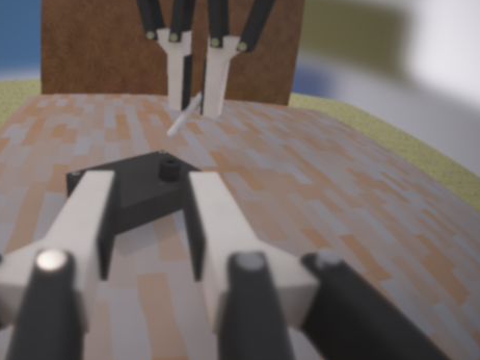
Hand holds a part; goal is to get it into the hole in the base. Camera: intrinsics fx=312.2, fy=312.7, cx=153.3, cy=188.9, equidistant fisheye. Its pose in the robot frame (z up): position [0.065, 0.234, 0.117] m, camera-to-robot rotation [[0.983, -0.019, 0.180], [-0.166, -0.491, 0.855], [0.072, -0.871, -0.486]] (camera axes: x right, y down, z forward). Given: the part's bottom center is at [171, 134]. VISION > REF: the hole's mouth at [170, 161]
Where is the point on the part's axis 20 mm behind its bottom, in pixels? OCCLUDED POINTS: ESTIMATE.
[187, 113]

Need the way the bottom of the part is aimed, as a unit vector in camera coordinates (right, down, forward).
[-0.50, 0.56, 0.66]

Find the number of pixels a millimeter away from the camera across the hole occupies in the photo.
0.6

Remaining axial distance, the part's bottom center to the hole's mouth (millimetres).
18.6 mm

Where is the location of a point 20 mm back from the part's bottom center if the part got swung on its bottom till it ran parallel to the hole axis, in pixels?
[173, 105]

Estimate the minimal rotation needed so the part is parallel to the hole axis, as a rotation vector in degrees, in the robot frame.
[-22, -23, 0]

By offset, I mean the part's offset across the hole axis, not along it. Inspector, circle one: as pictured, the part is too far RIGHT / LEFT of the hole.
Left

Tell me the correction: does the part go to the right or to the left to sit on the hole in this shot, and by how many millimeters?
To the right, 1.6 millimeters

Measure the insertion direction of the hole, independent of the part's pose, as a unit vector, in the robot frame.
[0.00, 0.00, -1.00]

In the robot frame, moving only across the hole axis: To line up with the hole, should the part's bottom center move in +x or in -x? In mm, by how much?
1.0 mm +x

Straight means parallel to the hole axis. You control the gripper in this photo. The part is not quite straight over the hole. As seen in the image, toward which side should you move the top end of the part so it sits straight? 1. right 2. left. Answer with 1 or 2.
2

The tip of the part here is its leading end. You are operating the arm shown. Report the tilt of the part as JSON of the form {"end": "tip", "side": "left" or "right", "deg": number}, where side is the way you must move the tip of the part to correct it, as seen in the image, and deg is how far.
{"end": "tip", "side": "right", "deg": 28}

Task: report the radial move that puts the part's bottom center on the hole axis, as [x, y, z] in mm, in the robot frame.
[1.0, -2.7, 0.0]

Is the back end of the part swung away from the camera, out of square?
No

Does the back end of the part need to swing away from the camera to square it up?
Yes

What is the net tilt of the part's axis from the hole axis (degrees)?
32
